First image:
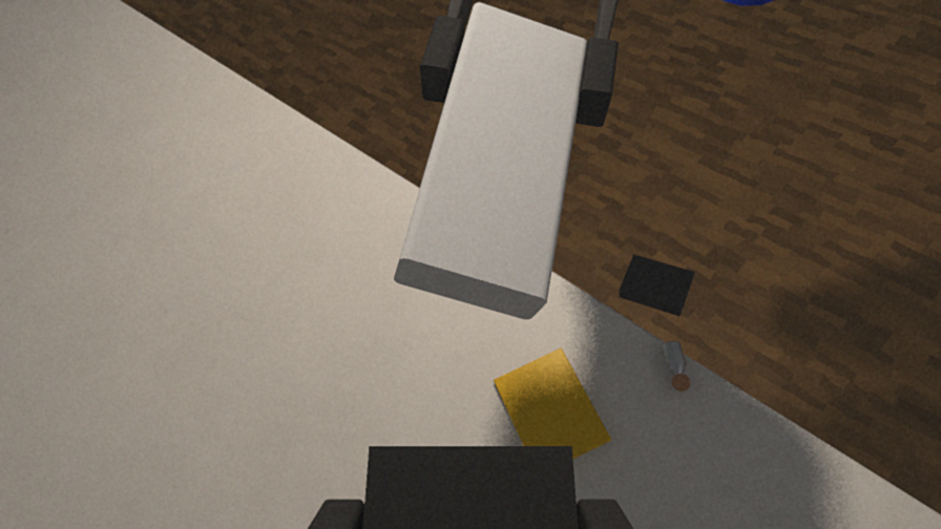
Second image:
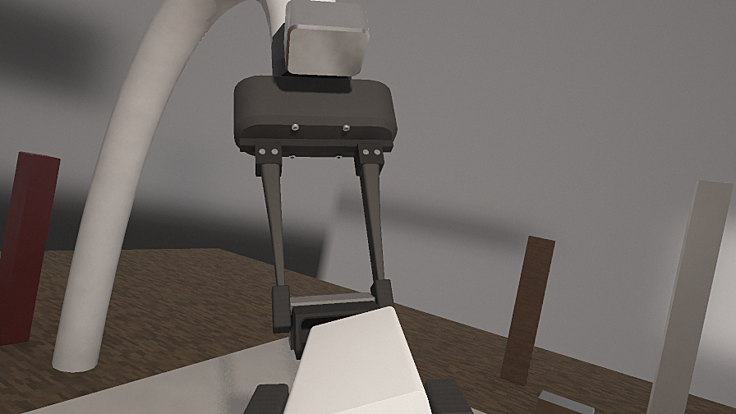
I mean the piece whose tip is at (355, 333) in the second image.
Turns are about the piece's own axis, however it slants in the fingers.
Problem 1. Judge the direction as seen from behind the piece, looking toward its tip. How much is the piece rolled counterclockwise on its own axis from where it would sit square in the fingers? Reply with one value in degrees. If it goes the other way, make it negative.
14

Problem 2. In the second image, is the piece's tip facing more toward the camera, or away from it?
away
